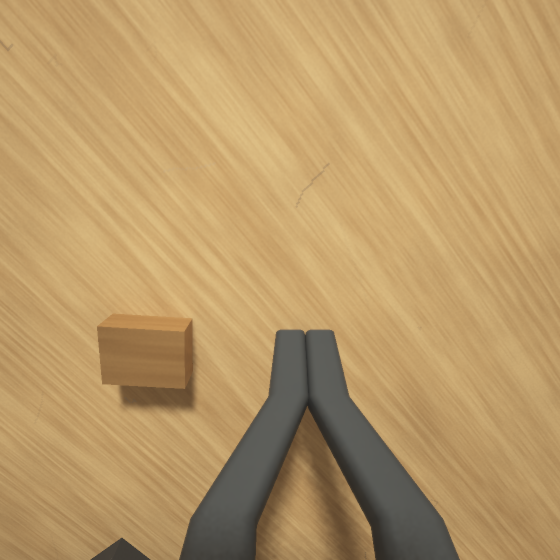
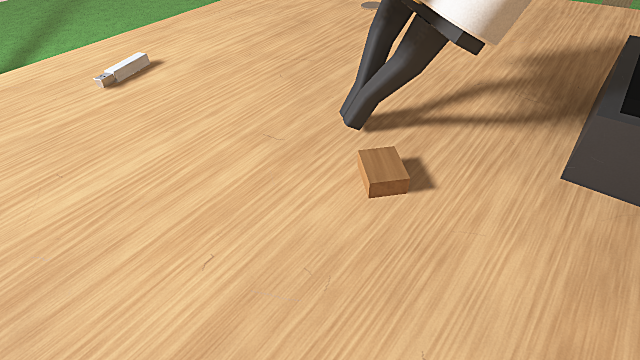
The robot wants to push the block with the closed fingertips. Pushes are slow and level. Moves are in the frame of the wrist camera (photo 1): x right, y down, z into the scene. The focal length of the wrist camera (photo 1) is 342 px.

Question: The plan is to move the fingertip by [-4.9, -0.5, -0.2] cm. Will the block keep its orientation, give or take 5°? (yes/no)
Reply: no

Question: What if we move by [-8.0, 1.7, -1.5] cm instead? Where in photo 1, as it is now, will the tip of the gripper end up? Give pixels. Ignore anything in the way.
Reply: [29, 405]

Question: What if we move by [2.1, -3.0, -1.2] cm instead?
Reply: [379, 244]

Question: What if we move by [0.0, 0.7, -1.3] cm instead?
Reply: [307, 372]

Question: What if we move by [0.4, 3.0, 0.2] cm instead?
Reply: [314, 428]
